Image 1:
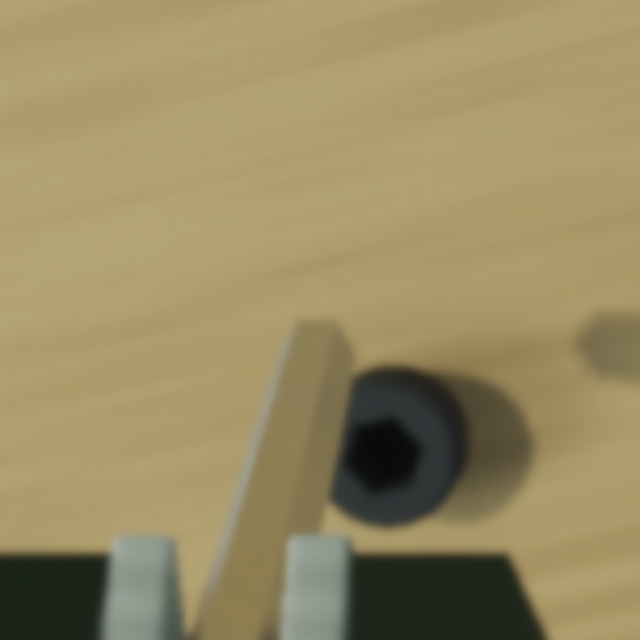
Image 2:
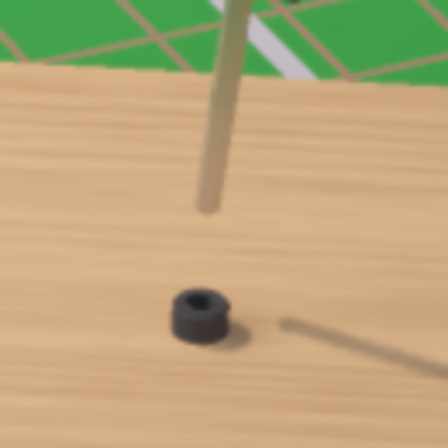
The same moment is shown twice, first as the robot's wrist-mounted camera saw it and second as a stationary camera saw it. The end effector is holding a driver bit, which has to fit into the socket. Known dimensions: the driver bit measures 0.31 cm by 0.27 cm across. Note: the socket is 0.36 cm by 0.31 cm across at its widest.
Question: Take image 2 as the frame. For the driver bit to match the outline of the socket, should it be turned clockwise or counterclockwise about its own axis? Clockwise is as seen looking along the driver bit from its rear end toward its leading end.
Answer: Counterclockwise
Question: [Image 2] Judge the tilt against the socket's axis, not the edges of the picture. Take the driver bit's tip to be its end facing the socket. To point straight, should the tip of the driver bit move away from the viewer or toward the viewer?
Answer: toward
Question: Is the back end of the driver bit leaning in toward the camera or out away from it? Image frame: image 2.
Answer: toward
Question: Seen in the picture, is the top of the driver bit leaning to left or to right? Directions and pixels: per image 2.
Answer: right
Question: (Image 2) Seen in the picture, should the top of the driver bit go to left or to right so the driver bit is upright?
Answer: left
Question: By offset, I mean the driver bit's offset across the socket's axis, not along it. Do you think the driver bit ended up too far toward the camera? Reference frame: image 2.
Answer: No
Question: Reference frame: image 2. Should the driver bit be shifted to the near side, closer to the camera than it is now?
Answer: Yes
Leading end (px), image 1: [317, 352]
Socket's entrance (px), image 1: [384, 456]
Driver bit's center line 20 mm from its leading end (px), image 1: [282, 489]
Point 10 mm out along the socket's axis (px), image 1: [352, 505]
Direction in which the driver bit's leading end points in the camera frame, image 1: [0.00, -0.39, 0.92]
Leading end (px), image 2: [206, 208]
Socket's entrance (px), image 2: [201, 301]
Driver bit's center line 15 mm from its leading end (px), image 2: [223, 102]
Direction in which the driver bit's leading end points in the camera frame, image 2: [-0.17, 0.82, 0.55]
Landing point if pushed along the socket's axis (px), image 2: [202, 273]
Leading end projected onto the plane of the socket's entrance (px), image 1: [348, 319]
